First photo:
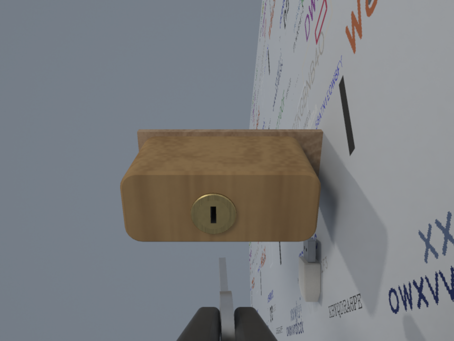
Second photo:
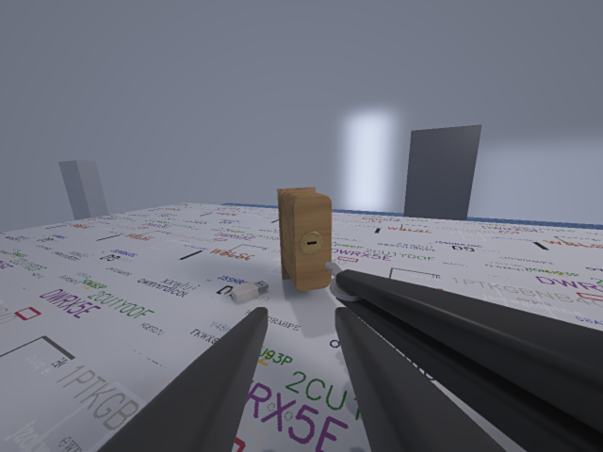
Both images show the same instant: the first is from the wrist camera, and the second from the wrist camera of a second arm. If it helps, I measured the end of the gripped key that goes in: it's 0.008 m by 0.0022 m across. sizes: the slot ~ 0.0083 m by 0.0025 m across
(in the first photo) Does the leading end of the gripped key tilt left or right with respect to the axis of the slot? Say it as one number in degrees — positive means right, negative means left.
-3.0
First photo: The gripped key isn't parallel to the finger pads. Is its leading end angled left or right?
left
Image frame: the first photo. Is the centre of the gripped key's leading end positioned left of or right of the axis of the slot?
right
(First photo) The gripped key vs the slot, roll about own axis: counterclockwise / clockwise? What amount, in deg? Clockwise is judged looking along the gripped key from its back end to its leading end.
0.0°
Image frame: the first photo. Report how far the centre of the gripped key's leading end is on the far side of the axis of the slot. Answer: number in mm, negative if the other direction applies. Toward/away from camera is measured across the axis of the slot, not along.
-1
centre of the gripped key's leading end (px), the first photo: (221, 261)
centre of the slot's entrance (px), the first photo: (213, 214)
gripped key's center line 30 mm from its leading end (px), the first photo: (226, 329)
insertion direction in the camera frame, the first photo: [0.00, -0.39, 0.92]
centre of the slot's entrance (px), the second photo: (311, 243)
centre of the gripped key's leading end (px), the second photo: (328, 263)
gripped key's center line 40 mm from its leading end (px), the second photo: (355, 295)
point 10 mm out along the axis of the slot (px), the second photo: (315, 246)
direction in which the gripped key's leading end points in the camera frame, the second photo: [-0.26, -0.29, 0.92]
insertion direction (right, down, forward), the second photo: [-0.27, -0.23, 0.93]
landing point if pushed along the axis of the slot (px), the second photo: (312, 247)
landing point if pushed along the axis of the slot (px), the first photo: (222, 213)
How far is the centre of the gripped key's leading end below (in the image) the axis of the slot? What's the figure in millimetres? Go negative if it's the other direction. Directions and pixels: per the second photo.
4
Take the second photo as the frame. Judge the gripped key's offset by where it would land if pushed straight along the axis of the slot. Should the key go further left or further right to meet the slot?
left
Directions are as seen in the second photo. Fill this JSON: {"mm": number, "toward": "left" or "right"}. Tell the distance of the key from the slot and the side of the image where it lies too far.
{"mm": 1, "toward": "right"}
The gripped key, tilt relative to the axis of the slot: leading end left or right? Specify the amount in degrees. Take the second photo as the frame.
right, 0.6°
